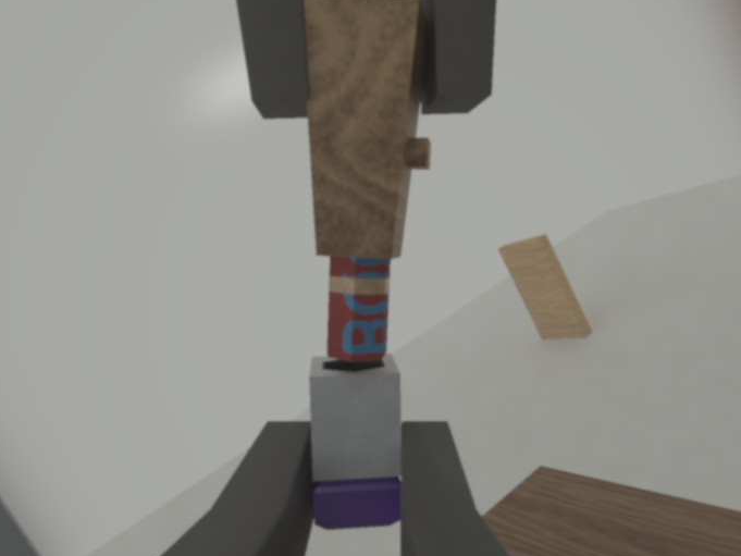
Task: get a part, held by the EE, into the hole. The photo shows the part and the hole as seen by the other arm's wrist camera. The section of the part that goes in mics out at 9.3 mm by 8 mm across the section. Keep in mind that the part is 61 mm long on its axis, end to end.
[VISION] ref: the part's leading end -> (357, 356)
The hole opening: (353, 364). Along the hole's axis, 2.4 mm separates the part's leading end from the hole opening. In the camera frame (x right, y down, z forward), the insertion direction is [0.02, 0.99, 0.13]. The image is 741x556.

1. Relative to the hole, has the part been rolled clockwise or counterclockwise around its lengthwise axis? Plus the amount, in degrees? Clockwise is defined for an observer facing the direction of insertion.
12 degrees clockwise

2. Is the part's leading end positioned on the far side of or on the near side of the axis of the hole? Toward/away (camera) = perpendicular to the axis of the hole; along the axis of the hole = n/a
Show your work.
Tip at (357, 356), hole at (353, 364)
Gap along the axis ≈ 2.4 mm
Pushed straight in, it lands at (357, 372)
Its miss has a component of 7.8 px to the near side
Scale that way ≈ 1.43 px/mm
Offset = 7.8 / 1.43 = 5.5 mm
Answer: near side

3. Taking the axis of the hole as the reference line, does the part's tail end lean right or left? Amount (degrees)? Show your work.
Tip at (357, 356)
30 mm back along its center line: (364, 146)
If it were straight, that would be at (351, 145)
The difference has a component of 13.2 px right
At about 7.15 px/mm, that's 13.2 / 7.15 = 1.8 mm
Its tail end leans asin(1.8 / 30) = 3° that way, so its tip points left
Answer: 3 degrees right
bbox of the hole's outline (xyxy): [325, 358, 381, 370]
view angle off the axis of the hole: 78 degrees
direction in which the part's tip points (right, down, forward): [-0.04, 0.99, 0.11]
